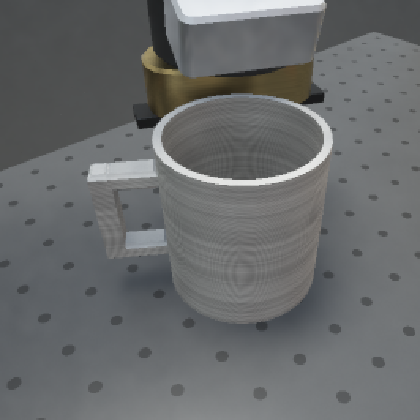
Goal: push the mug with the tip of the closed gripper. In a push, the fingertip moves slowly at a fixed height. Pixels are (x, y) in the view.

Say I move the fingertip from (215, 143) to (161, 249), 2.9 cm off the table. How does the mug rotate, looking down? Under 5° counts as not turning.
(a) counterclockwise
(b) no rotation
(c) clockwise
a
